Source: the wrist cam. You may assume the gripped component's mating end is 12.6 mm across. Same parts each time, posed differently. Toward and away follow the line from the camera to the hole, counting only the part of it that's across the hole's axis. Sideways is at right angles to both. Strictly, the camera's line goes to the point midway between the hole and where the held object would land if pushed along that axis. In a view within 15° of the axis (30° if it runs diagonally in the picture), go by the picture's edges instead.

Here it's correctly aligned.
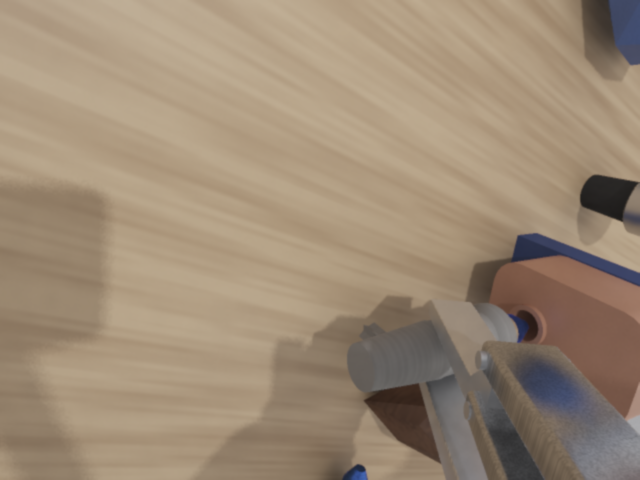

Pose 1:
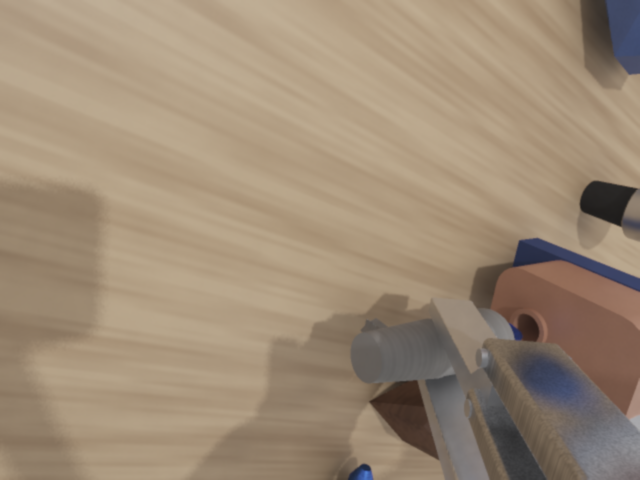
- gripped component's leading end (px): (516, 335)

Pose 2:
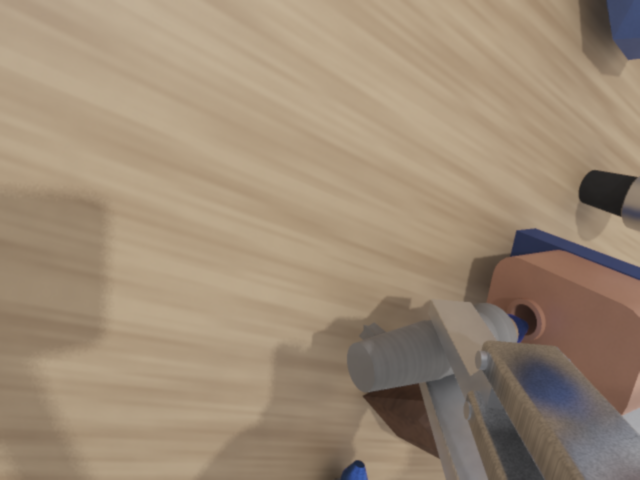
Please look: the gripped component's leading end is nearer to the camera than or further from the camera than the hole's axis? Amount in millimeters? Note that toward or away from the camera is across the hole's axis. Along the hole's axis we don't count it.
further, 1 mm
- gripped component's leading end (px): (523, 326)

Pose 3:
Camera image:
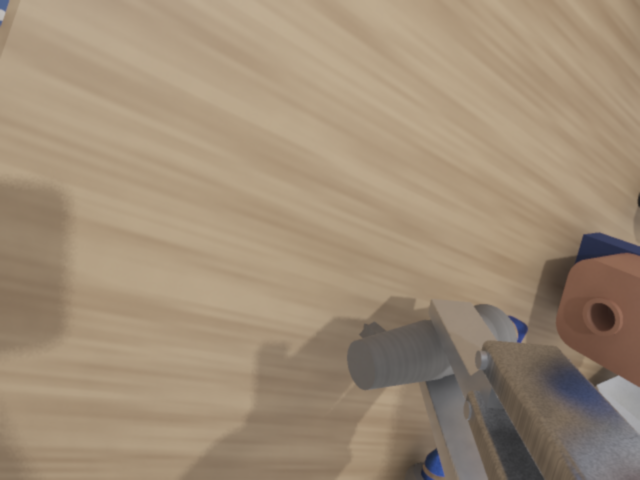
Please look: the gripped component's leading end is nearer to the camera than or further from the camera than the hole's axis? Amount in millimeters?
further, 3 mm
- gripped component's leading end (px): (522, 328)
